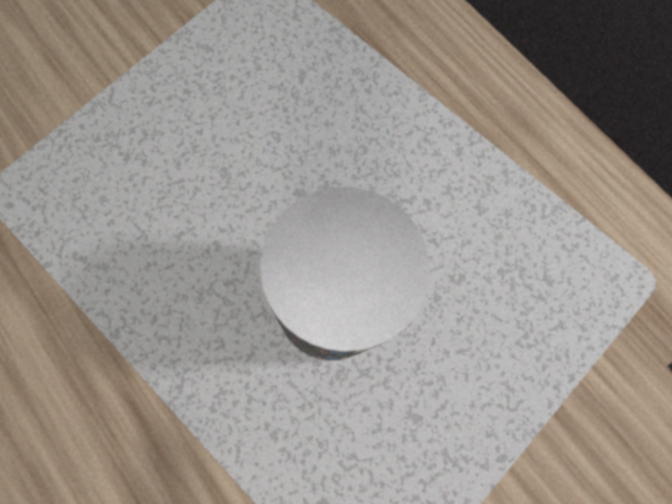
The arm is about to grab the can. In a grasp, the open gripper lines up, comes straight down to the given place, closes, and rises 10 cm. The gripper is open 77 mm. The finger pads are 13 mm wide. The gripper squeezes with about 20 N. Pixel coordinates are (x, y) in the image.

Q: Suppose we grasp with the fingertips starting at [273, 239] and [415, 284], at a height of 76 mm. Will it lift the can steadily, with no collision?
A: Yes
